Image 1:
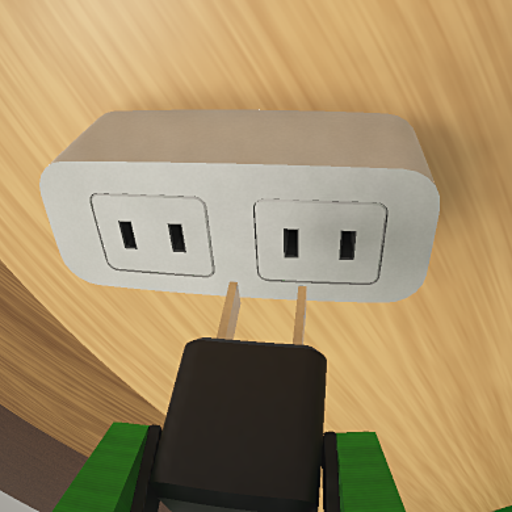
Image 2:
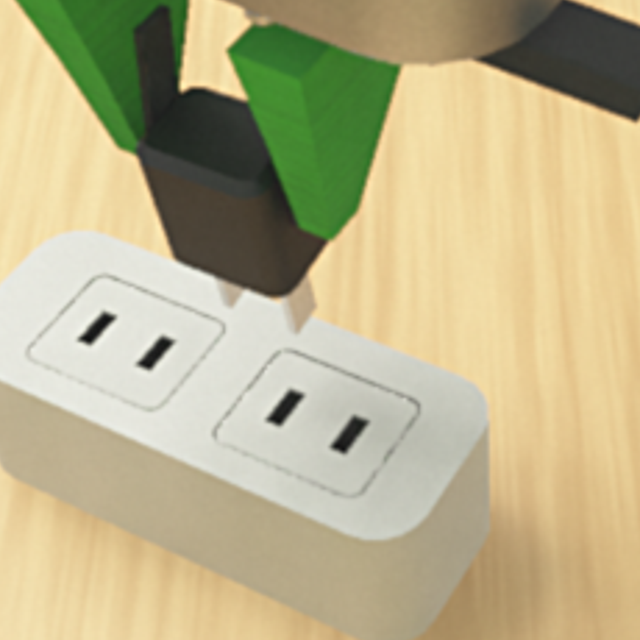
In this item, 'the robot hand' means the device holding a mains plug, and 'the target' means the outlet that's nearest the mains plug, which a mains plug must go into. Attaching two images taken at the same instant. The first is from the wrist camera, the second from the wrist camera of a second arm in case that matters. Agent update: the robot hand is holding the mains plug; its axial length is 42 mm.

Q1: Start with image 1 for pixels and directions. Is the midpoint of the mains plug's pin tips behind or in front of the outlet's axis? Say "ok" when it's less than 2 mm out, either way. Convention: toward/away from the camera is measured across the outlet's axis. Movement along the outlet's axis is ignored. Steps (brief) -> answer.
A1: Image 1: tip at x=268, y=293, outlet at x=319, y=244
Image 2: tip at x=270, y=308, outlet at x=317, y=420
Let g be the gap along the axis, d the offset away from image 1's camera, and s the offset to the right in image 1
s ≈ -9.3 mm
In image 1 it looks 9.6 mm out along the axis: 0.61 g + 0.79 d + 0.06 s = 9.6
In image 2 it looks 19.2 mm out along the axis: 0.64 g - 0.57 d - 0.51 s = 19.2
Solving: g = 20.2 mm, d = -2.7 mm
Final answer: in front
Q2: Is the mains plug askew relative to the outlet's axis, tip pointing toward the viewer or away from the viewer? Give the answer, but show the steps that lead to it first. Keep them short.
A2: Tip at x=268, y=293
30 mm back along its center line: x=245, y=443
If it were straight, that would be at x=245, y=433
The difference has a component of 11.6 px away from the viewer
At about 3.12 px/mm, that's 11.6 / 3.12 = 3.7 mm
Its tail end leans asin(3.7 / 30) = 7° that way, so its tip points toward the viewer
Final answer: toward
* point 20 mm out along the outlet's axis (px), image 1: x=316, y=307
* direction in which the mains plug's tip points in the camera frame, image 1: [0.09, -0.62, 0.78]
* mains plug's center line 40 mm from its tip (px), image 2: x=221, y=142
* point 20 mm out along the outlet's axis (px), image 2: x=307, y=341
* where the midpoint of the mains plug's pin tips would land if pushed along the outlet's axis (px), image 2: x=282, y=388
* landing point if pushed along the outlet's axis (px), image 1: x=279, y=231
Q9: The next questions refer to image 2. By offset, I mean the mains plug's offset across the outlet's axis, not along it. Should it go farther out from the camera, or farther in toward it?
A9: Farther in toward the camera, 8.2 mm.
